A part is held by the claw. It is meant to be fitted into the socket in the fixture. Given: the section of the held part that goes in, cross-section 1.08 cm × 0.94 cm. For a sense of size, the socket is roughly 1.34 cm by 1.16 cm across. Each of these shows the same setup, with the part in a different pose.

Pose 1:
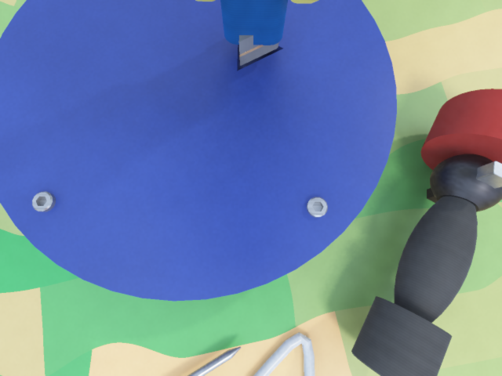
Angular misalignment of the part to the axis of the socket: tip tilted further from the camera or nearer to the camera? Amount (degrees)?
0°

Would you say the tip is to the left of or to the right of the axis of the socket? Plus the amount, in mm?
0.0 mm

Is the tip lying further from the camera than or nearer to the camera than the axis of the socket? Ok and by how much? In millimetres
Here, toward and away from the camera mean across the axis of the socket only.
nearer, 0.2 mm

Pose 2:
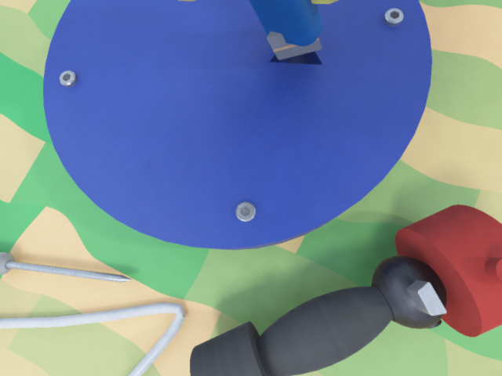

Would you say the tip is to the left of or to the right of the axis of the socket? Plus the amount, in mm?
right, 0.6 mm

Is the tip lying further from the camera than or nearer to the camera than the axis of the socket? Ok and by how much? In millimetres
further, 0.2 mm

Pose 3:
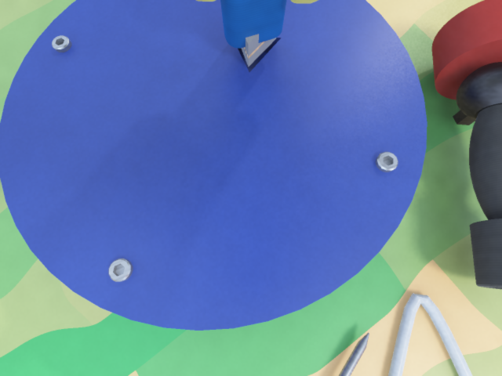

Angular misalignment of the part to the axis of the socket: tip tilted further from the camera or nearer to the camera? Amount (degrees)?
further, 6°

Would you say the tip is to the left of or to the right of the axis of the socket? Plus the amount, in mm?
left, 0.1 mm

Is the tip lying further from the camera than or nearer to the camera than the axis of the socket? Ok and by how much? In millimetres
nearer, 0.2 mm

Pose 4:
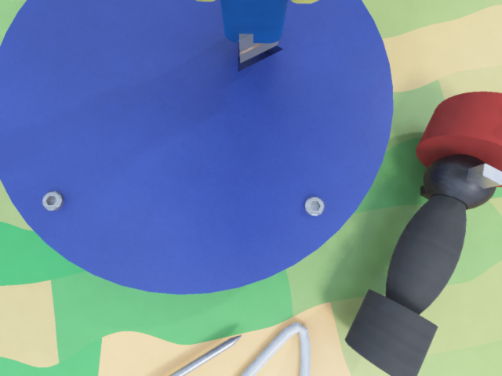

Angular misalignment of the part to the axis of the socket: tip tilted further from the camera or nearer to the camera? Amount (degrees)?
0°

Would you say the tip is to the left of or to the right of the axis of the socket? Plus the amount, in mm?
left, 0.1 mm

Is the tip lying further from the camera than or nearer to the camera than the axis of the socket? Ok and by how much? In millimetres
further, 0.1 mm
